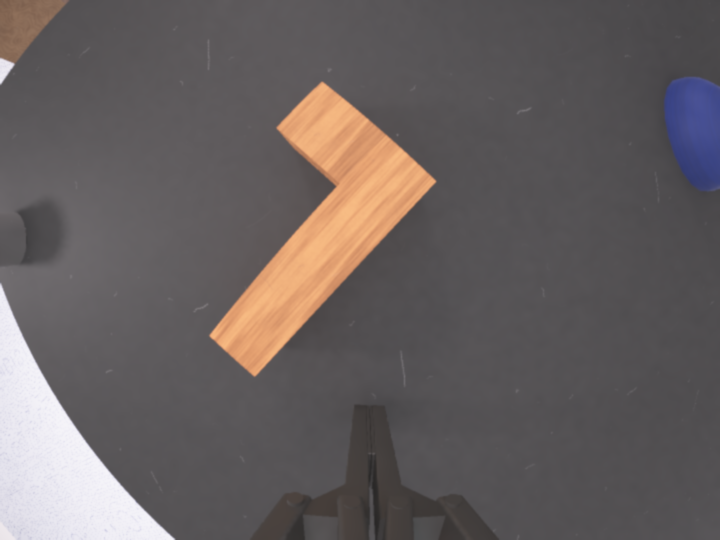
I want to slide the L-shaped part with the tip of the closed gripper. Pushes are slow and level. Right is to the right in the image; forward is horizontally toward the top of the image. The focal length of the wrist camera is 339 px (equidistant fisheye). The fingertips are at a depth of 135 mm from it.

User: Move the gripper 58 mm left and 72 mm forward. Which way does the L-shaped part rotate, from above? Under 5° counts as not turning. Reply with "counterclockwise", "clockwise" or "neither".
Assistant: clockwise

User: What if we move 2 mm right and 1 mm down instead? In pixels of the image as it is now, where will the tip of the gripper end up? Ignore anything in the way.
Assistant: (373, 421)

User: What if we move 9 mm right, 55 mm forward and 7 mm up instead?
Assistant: (395, 303)
